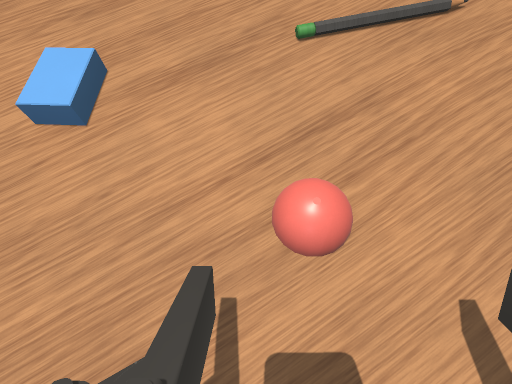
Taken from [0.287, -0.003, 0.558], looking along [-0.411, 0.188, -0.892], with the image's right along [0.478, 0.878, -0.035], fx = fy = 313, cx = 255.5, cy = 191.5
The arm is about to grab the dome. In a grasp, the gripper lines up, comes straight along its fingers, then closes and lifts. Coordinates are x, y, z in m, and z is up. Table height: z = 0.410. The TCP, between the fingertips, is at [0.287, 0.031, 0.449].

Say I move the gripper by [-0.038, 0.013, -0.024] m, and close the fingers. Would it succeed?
No
